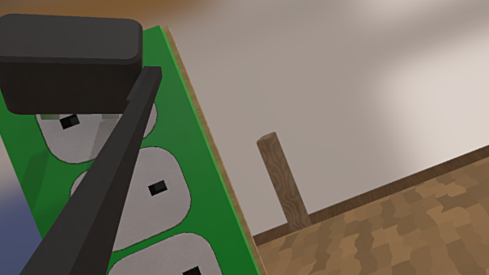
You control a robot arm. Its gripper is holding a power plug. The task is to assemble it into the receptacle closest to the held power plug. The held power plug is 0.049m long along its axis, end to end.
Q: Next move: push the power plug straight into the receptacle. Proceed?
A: No. Tilt the power plug's tail end 6 degrees left and 33 degrees down in the image, pivoting on its tip. Turn it 19 degrees counterclockwise, as seen from its tail end. Shift the power plug 5.2 mm right and 1.8 mm up in the image. Then guide it straight in.
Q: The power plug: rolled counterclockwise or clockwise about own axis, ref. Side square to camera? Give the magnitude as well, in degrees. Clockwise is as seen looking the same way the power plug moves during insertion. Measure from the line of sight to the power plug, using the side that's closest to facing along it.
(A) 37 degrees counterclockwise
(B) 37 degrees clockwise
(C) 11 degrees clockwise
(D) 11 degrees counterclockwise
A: C
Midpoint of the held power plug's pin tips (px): [81, 115]
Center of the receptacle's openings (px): [96, 111]
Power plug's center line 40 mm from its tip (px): [72, 53]
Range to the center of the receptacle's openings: 24.6 cm
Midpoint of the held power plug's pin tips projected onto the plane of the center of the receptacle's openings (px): [83, 115]
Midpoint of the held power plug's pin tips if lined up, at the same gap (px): [95, 111]
